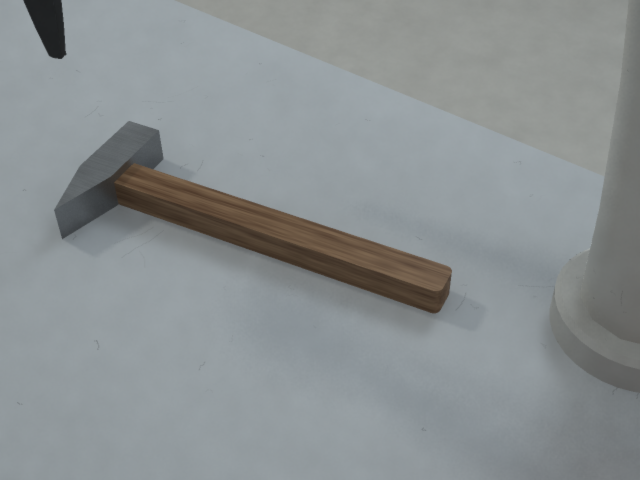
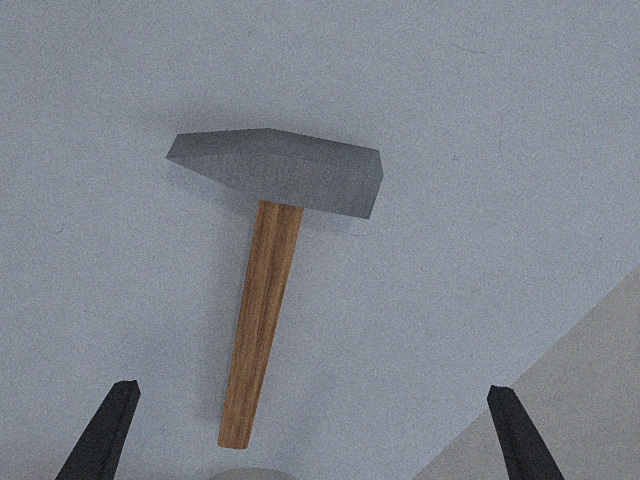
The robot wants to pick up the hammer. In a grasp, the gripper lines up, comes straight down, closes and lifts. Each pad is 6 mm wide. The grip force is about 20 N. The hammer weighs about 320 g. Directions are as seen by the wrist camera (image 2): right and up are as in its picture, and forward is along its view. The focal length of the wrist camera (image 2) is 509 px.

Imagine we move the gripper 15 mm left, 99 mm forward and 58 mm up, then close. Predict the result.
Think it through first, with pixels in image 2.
Open fingertips: (180, 202) and (386, 205)
Their height above the table: 5 mm
Way in: clear.
The fingers overlap it by 12 mm from their tips.
Width at the pads: 50 mm
Once gripped, the pads press on it about 10° from head-on.
Weight: about 320 g
Center of mass: (288, 197), 8 mm horizontally from the middle of where it's gripped
The pads can hold that.
Answer: It's held firmly, and lifts cleanly.
